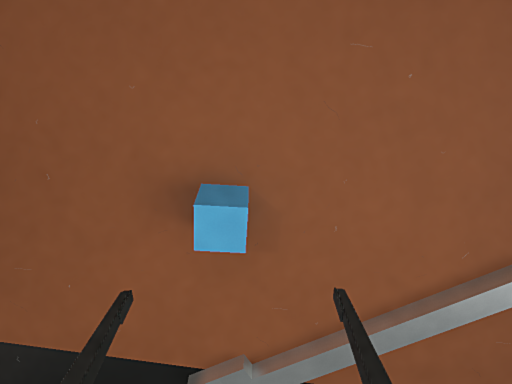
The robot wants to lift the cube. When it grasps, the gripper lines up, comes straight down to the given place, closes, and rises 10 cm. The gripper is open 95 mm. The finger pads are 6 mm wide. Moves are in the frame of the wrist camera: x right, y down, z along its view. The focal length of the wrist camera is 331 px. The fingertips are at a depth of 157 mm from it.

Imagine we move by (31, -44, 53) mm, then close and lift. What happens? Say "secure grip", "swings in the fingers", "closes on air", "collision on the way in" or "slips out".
collision on the way in

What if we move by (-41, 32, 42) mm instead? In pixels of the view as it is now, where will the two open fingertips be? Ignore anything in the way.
(89, 326) and (248, 324)

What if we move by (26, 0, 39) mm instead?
(200, 274) and (361, 272)

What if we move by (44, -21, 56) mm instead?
(233, 234) and (381, 233)

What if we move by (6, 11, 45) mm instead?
(169, 289) and (325, 287)

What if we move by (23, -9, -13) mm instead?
(173, 283) and (392, 281)

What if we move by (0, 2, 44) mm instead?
(159, 275) and (316, 273)

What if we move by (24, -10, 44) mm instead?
(199, 255) and (355, 254)
